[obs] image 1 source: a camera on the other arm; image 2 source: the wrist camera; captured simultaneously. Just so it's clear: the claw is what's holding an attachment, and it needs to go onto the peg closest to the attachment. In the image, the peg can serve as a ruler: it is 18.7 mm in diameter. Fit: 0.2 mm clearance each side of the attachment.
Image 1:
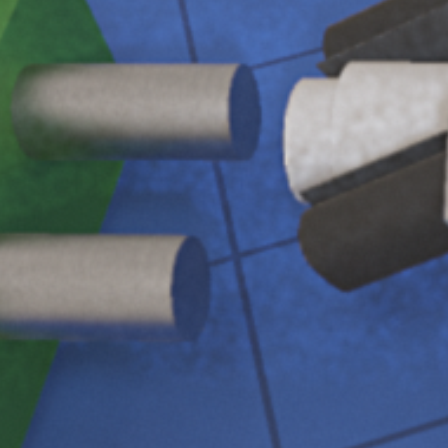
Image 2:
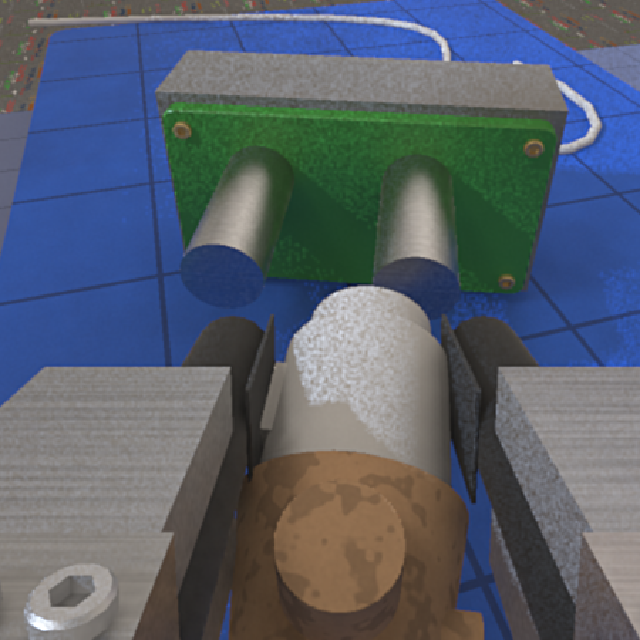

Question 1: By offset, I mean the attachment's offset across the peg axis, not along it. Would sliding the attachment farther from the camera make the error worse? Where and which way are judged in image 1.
No
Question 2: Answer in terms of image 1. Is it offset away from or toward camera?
Toward
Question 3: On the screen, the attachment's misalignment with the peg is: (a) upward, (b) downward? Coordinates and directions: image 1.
(b) downward
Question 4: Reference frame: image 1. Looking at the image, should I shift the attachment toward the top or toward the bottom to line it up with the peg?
Shift it toward the top of the image.
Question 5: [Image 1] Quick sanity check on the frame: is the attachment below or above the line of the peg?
Below
